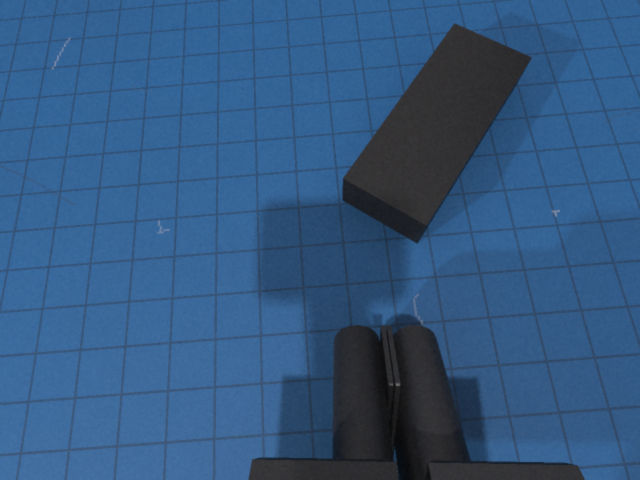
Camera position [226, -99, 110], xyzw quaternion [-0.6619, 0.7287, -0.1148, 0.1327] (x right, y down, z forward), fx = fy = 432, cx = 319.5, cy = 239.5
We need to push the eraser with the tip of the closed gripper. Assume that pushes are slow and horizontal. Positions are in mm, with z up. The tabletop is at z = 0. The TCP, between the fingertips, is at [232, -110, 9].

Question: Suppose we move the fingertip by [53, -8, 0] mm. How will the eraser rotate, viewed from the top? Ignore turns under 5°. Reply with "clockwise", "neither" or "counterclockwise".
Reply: clockwise

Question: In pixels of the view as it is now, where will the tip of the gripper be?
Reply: [387, 157]

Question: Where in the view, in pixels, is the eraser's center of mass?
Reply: [436, 129]

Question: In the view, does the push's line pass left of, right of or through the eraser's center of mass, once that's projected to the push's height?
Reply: Left of it

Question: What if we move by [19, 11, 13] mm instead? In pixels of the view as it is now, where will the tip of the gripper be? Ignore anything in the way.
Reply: [325, 270]
